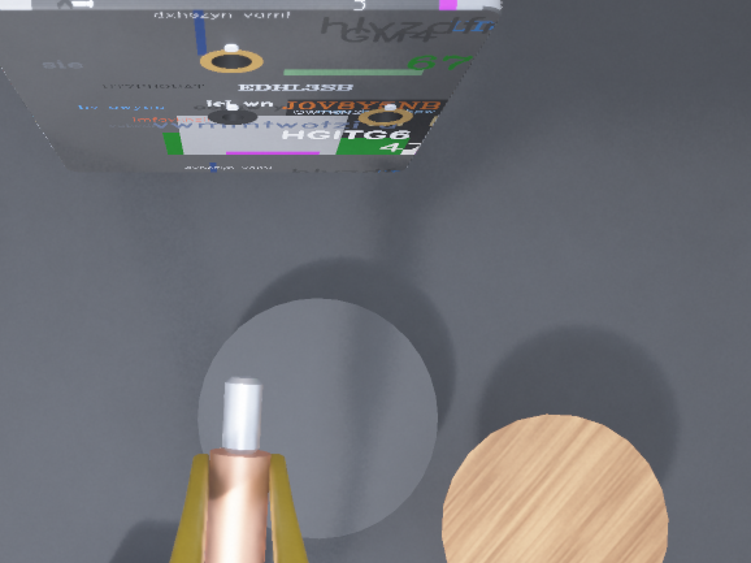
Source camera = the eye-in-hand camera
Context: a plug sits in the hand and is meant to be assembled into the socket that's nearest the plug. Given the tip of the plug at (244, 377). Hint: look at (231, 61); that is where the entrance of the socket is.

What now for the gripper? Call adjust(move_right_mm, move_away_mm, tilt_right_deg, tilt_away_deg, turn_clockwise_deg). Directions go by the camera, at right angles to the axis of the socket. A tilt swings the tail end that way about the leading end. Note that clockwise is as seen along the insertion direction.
adjust(-1.9, 6.4, 3, -8, 0)

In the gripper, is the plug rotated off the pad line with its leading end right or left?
right
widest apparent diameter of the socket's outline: 41 px
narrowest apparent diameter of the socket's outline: 15 px
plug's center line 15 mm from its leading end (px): (238, 479)
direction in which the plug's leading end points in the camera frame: [0.05, -0.99, -0.13]
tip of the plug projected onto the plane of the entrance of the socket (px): (244, 45)
